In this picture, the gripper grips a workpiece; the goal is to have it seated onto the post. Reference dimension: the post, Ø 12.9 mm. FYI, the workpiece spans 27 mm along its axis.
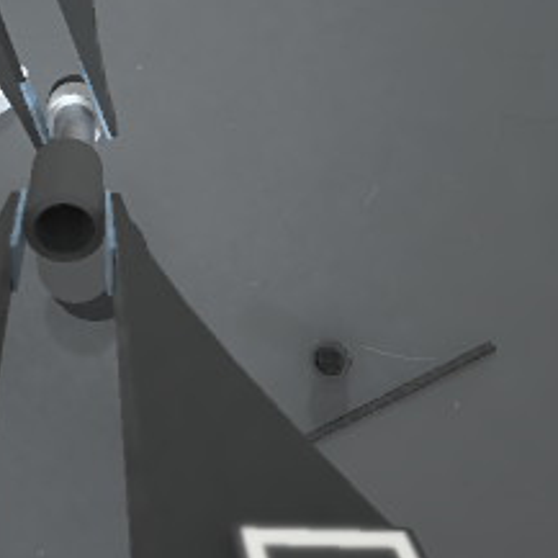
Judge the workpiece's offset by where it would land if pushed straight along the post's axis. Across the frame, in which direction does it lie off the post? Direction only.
left
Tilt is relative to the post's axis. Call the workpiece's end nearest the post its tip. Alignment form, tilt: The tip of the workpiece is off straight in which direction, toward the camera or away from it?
The tip is off straight by 7.2° toward the camera.
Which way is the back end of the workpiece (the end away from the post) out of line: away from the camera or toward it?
Away from the camera
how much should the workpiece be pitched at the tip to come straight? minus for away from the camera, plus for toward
-7.2°
